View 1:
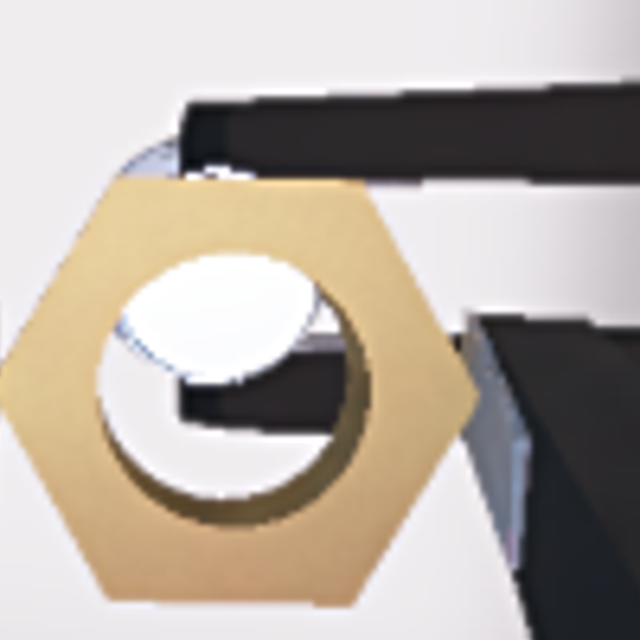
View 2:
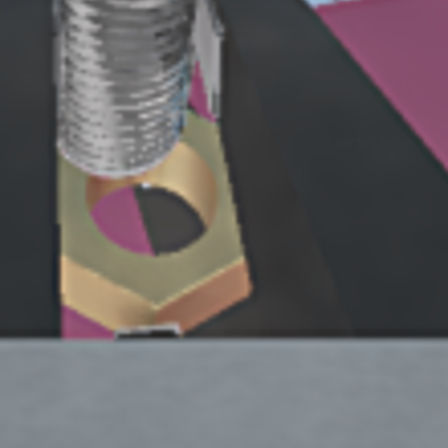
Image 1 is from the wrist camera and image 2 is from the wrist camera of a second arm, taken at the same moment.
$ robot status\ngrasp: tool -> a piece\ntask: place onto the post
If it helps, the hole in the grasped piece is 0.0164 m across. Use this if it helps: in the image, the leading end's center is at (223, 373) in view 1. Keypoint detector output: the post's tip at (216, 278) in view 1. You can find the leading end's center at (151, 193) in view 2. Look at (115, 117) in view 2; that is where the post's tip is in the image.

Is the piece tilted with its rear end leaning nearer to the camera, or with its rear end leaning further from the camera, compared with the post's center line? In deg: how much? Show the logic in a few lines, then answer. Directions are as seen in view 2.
Leading end at (151, 193)
10 mm back along its center line: (147, 228)
If it were straight, that would be at (147, 226)
The difference has a component of 2.5 px nearer to the camera
At about 7.27 px/mm, that's 2.5 / 7.27 = 0.3 mm
Its rear end leans asin(0.3 / 10) = 2° that way, so its leading end points further from the camera
Answer: nearer, 2°
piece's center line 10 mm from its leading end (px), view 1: (231, 387)
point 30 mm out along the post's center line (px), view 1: (222, 300)
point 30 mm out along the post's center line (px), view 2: (105, 224)
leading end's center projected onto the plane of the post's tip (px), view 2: (162, 119)
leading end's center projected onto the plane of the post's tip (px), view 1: (218, 350)
